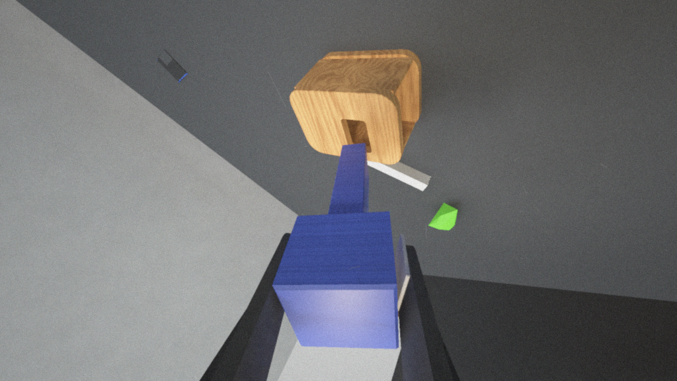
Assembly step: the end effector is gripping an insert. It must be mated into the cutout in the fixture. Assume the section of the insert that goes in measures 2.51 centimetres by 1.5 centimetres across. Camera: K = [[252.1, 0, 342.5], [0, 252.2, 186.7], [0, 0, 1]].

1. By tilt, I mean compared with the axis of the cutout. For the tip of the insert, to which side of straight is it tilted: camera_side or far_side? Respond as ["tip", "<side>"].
["tip", "far_side"]
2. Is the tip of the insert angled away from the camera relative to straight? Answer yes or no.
yes
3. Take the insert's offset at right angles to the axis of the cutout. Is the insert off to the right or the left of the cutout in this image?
The right
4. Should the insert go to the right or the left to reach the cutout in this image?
The left
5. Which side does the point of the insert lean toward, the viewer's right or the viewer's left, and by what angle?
The viewer's left, 11°
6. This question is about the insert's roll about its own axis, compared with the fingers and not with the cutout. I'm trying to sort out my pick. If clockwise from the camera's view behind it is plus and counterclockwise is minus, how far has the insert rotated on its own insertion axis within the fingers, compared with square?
-11°
